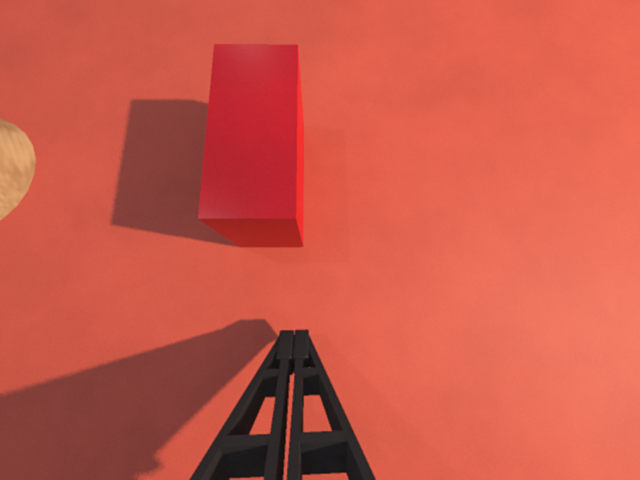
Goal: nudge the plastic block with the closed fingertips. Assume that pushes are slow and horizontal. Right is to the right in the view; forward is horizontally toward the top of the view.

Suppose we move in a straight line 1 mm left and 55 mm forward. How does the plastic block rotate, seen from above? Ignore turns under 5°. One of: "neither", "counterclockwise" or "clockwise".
counterclockwise

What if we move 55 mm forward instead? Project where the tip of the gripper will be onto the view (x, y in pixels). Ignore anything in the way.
[297, 218]
